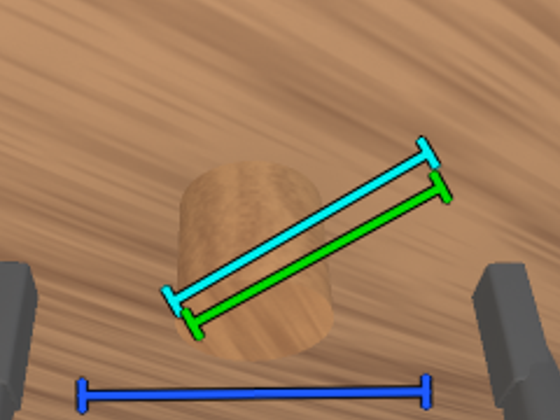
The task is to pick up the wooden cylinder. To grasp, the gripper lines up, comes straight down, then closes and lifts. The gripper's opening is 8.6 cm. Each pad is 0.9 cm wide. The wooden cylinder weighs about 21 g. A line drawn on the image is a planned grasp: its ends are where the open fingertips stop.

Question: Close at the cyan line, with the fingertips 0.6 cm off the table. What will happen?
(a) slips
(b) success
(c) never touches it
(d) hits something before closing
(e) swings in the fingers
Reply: b
